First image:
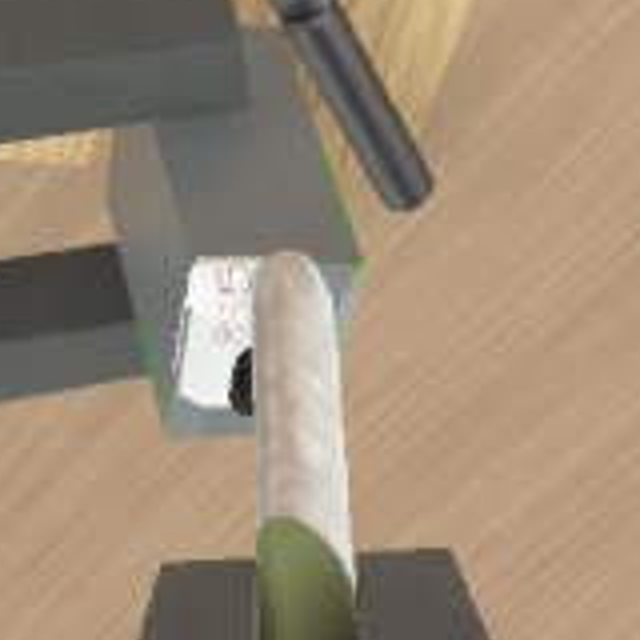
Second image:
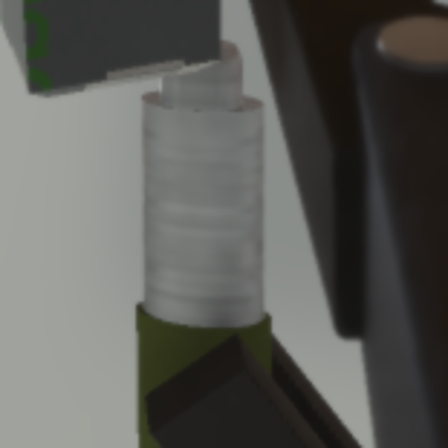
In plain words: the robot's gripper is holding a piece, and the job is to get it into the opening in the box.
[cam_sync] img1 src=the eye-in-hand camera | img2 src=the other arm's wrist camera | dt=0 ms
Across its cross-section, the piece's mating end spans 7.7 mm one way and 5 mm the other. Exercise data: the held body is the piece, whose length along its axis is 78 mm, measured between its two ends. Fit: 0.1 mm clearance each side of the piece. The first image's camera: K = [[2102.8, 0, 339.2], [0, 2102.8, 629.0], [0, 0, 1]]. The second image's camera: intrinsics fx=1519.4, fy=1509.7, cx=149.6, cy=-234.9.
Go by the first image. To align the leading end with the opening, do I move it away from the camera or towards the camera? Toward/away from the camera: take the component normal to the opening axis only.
Away
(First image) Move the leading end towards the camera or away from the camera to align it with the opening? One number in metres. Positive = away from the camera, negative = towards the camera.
0.0088
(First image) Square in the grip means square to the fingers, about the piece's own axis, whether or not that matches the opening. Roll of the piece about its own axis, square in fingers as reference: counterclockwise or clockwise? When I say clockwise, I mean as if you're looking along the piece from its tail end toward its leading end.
Counterclockwise
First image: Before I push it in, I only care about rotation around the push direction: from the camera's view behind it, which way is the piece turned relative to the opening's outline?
Counterclockwise
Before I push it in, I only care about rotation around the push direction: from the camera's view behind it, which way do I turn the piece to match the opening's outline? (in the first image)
Clockwise
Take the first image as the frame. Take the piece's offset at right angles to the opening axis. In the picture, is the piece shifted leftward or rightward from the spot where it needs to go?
It's shifted rightward.
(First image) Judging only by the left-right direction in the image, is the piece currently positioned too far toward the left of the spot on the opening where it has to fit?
No
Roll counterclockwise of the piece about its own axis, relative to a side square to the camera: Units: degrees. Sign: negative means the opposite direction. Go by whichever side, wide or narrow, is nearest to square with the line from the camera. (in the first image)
16
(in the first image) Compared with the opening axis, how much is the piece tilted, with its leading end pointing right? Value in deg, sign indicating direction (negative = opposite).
10
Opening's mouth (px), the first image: (264, 378)
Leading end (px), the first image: (291, 284)
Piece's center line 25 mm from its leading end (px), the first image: (306, 557)
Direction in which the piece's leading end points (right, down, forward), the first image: [-0.05, -0.80, 0.60]
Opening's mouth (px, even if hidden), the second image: (101, 61)
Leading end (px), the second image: (201, 46)
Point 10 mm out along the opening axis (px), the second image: (105, 154)
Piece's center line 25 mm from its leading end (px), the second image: (203, 296)
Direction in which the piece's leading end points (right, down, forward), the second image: [-0.01, -0.99, -0.17]
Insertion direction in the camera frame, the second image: [-0.03, -0.94, -0.34]
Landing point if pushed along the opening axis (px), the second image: (201, 41)
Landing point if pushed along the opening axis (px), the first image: (289, 279)
